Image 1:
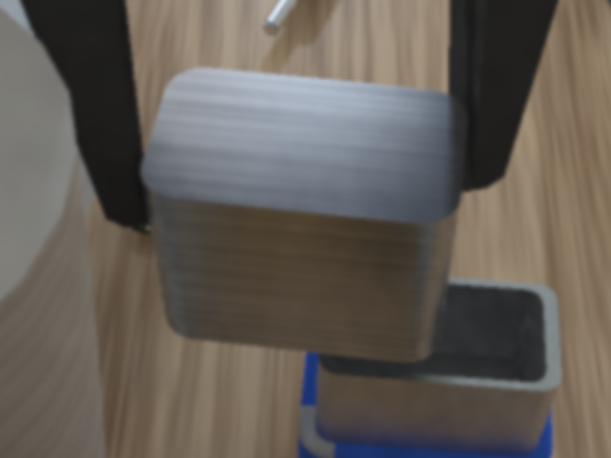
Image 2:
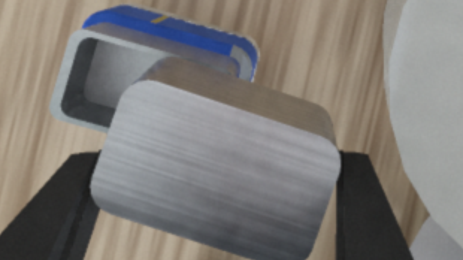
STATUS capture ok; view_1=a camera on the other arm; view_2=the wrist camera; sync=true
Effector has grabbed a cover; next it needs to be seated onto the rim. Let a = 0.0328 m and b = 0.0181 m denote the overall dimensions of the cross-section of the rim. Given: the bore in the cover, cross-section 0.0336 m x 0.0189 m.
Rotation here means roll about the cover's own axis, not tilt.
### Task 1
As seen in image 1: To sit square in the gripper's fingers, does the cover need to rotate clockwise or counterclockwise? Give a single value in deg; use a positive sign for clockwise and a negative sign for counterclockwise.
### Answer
-19.0
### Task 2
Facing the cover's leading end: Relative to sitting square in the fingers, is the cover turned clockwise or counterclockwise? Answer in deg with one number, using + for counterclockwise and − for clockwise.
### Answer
19.0
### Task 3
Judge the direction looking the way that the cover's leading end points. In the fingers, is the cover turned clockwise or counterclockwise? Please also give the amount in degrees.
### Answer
19.0 degrees clockwise
